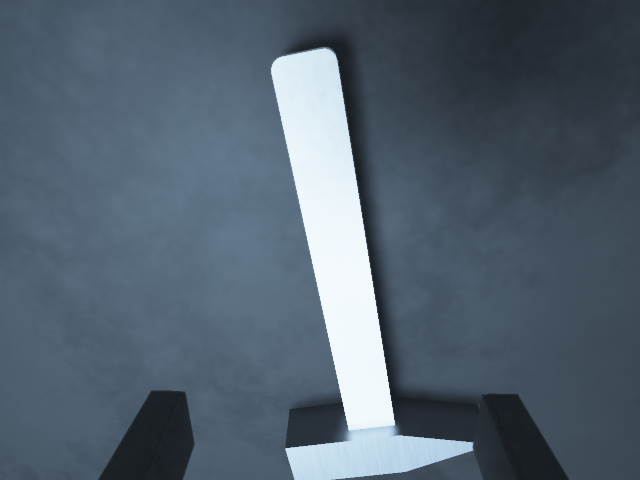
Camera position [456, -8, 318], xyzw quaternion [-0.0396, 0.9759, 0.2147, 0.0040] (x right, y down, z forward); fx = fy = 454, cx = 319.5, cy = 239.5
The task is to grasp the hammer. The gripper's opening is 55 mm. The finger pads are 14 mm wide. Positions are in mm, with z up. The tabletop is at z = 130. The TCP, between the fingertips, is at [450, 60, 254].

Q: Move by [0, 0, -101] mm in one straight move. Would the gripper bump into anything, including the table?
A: No
